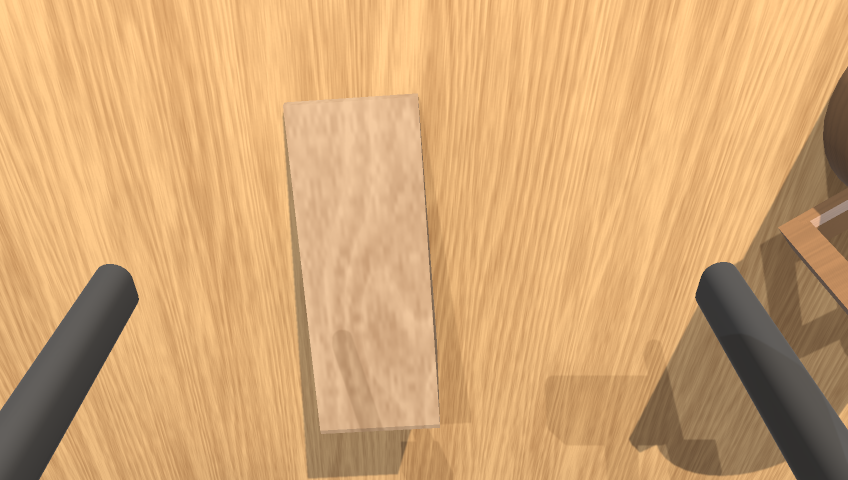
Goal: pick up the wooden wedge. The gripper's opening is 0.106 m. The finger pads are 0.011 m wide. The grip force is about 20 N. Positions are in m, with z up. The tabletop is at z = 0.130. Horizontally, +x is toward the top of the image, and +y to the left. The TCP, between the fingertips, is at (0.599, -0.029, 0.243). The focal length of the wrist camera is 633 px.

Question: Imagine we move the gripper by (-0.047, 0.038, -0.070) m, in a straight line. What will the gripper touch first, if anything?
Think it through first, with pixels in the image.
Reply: Path of the gripper's tip: (418, 281) to (300, 260)
Height above the table: 0.113 m to 0.042 m
Nothing is in the way.
Answer: Nothing

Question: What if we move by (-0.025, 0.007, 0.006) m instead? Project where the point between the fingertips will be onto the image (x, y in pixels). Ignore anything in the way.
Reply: (385, 393)

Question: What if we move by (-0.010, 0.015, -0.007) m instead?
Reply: (346, 301)

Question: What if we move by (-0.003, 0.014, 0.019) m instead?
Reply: (336, 365)

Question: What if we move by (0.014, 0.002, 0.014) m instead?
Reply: (405, 267)
